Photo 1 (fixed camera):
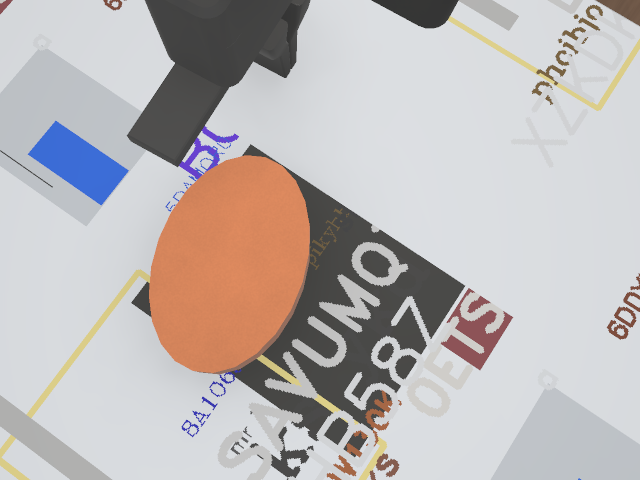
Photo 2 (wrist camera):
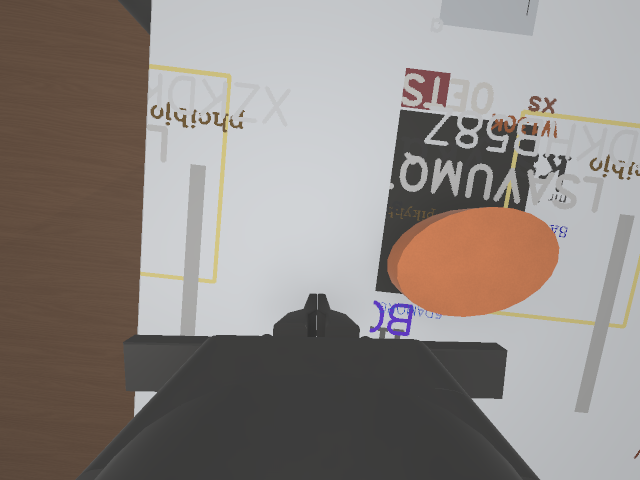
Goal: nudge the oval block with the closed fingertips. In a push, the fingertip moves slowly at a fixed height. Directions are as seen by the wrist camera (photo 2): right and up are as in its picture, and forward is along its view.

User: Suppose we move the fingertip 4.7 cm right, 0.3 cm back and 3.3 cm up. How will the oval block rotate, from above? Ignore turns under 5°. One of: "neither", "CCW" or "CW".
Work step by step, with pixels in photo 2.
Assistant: The push goes from [316, 313] to [403, 254].
In photo 2, it goes mostly right.
The center of mass is at [467, 260].
The push's line passes above the center of mass.
Pushing right, above the center of mass, turns it clockwise.
Answer: CW
